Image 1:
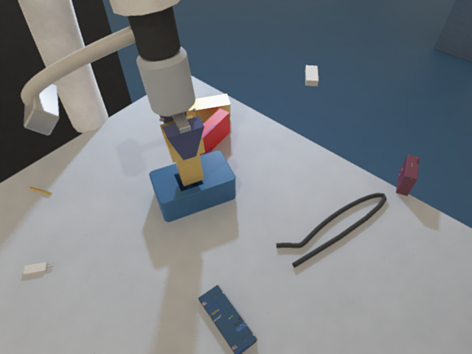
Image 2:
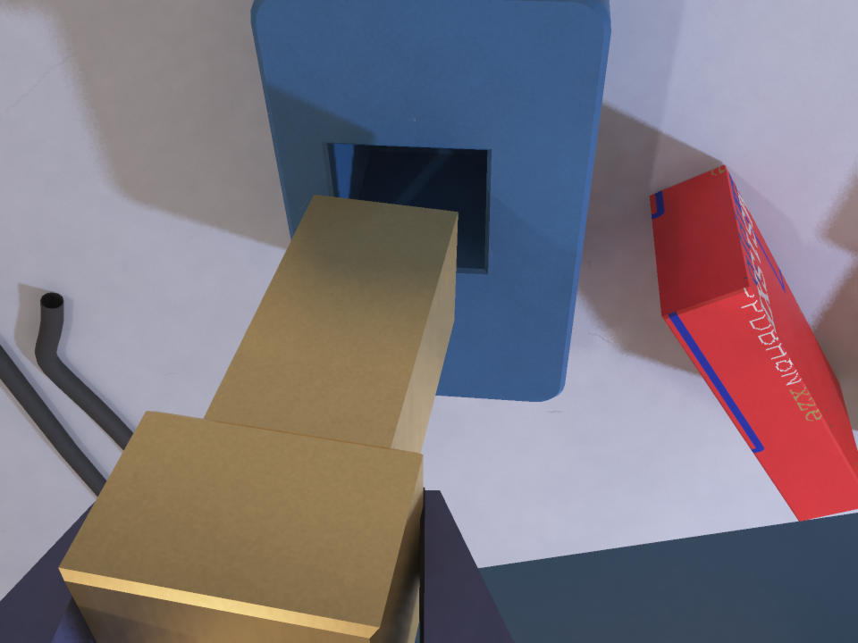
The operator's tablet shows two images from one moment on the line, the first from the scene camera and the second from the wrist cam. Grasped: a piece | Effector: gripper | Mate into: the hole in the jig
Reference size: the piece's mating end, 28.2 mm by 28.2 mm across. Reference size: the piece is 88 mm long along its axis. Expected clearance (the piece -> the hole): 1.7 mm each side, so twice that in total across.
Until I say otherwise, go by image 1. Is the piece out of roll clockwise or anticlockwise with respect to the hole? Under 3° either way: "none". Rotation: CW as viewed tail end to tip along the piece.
none
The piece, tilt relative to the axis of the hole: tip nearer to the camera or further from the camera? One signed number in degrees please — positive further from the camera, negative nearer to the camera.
5.4
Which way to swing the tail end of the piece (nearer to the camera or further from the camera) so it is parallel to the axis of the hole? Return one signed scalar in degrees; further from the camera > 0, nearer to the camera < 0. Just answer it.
5.4
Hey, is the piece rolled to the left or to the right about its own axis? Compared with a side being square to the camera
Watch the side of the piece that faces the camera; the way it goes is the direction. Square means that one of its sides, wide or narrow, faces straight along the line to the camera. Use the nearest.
right
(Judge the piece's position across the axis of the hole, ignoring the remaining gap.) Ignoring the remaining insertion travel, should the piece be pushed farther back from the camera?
Yes.
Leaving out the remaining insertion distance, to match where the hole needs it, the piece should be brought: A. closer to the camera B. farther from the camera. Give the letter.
B
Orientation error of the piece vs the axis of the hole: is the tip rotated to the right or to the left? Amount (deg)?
right, 2.2°
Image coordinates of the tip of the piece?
[190, 174]
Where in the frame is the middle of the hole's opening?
[188, 179]
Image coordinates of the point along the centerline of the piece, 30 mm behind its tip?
[187, 161]
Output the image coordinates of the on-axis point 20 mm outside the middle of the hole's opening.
[187, 169]
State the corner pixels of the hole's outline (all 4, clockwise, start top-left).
[174, 174], [195, 167], [203, 183], [181, 191]
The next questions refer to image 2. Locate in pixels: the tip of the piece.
[387, 260]
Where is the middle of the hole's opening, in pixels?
[409, 212]
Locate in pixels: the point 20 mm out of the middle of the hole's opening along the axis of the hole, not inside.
[396, 278]
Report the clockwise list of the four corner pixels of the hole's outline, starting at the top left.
[326, 145], [487, 152], [484, 271], [341, 264]
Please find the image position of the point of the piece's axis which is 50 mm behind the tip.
[317, 453]
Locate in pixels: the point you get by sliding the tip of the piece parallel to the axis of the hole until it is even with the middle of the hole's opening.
[394, 222]
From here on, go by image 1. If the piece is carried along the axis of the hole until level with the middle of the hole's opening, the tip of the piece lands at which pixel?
[191, 180]
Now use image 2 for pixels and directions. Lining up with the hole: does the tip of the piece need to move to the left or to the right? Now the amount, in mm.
right, 2.6 mm
